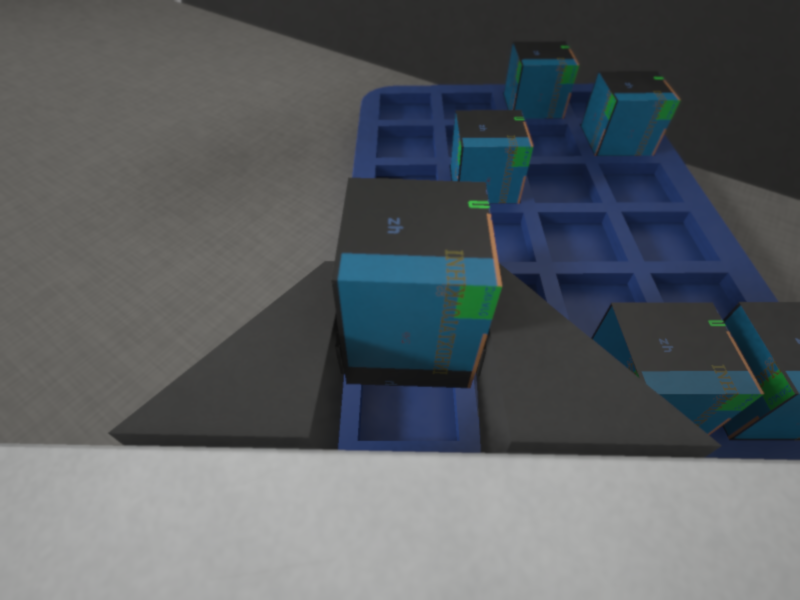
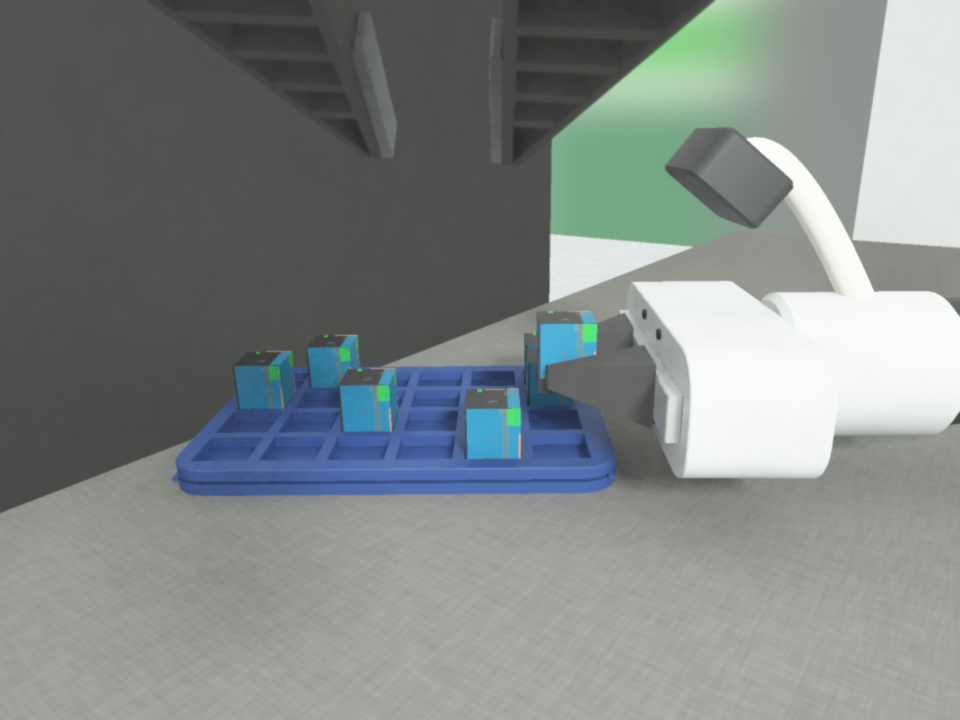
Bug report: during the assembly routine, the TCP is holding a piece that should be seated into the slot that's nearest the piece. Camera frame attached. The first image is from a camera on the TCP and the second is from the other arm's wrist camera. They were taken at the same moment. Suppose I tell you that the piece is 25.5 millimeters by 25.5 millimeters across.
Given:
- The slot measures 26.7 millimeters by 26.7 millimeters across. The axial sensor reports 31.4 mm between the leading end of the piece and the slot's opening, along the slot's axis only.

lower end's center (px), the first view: (409, 335)
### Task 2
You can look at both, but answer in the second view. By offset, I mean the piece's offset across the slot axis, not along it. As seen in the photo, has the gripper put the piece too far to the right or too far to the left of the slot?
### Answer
It has put it too far to the right.
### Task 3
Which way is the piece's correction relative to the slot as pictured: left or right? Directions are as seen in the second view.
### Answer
Left
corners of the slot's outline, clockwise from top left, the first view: (363, 353), (452, 353), (459, 440), (357, 440)
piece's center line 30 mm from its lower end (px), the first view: (416, 235)
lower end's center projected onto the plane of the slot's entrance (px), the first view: (408, 399)
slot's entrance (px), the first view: (408, 394)
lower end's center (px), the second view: (564, 384)
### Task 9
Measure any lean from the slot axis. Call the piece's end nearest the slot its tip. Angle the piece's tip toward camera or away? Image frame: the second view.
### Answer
away
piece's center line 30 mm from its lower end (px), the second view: (565, 321)
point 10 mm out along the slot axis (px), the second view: (560, 426)
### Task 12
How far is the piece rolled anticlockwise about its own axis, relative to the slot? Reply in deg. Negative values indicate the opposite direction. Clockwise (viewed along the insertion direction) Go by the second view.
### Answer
-1
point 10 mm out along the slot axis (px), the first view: (408, 376)
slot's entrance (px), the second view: (559, 445)
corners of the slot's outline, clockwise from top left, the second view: (530, 434), (584, 434), (591, 458), (533, 458)
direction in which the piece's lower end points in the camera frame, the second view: [0.02, 0.96, 0.28]
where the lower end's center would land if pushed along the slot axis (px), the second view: (563, 445)
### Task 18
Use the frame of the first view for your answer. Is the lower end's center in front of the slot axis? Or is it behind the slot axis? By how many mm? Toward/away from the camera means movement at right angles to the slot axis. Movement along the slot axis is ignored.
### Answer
in front, 1.6 mm
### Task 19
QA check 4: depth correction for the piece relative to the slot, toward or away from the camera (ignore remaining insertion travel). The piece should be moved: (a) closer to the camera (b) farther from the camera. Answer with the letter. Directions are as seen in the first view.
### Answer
b
